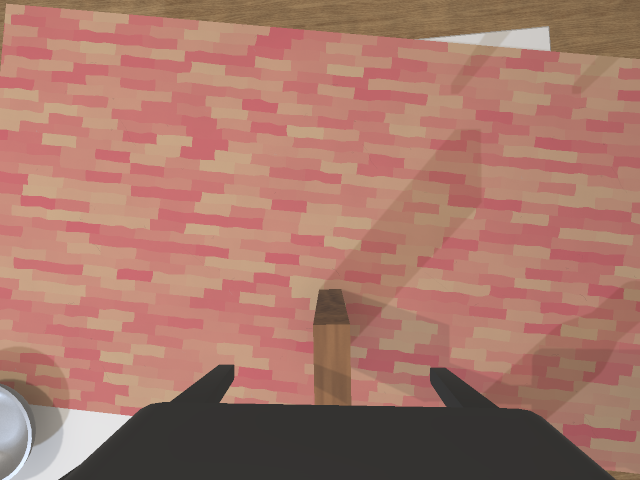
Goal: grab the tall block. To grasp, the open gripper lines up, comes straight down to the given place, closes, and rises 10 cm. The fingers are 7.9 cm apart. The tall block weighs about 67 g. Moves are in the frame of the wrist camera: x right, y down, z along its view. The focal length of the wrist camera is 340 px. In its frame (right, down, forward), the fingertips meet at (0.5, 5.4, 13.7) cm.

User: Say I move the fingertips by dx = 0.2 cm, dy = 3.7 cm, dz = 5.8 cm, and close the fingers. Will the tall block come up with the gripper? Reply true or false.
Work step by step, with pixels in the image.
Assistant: Open fingertips: (262, 396) and (400, 398)
Their height above the table: 8.7 cm
Way in: clear.
The fingers overlap it by 2.5 cm from their tips.
Width at the pads: 1.8 cm
Once gripped, the pads press on it head-on.
Weight: about 67 g
Center of mass: (331, 342), 2.2 cm horizontally from the middle of where it's gripped
The pads can hold that.
Answer: true

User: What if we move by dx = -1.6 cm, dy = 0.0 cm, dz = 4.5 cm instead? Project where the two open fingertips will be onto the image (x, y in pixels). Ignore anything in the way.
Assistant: (225, 339) and (373, 341)

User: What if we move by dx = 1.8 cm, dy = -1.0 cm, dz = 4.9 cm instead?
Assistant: (289, 319) and (434, 321)
